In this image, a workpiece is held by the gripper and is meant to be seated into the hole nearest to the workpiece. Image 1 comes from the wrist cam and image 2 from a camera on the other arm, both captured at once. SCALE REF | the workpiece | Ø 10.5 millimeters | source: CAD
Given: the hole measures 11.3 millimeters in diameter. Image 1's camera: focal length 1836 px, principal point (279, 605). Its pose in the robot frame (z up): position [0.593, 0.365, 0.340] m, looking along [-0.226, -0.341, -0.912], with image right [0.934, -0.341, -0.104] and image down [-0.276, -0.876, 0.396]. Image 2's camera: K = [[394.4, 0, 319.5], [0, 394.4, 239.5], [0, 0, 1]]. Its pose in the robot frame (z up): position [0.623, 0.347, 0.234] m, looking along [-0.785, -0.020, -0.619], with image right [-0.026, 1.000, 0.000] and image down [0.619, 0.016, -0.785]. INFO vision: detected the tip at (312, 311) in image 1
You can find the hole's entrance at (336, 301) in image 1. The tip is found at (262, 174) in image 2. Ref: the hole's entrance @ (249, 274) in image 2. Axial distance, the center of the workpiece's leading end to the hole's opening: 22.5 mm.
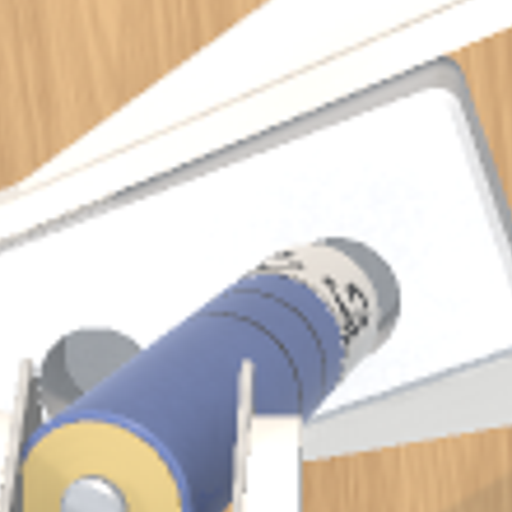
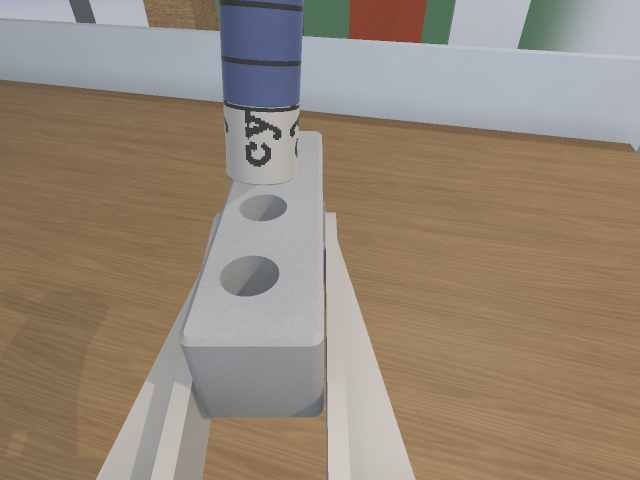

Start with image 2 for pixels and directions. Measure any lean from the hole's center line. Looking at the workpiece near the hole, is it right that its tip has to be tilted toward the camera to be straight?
No
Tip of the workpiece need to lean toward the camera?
No
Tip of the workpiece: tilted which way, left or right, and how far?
6° to the left
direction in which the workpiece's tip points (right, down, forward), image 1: [0.28, -0.38, 0.88]
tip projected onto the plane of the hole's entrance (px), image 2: (273, 280)
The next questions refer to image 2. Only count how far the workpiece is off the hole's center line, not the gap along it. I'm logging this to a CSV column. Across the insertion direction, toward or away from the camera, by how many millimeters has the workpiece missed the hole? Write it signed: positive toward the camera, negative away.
2
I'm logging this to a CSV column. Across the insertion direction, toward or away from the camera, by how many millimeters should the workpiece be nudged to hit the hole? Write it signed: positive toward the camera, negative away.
-2
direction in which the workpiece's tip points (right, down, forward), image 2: [-0.07, 0.87, 0.48]
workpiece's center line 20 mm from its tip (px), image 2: (261, 25)
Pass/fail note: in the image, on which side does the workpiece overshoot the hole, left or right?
Right
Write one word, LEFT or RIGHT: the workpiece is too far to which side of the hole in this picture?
RIGHT
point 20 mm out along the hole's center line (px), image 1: (318, 364)
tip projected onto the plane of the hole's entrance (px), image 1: (333, 247)
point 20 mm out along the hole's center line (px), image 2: (235, 183)
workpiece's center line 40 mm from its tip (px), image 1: (124, 481)
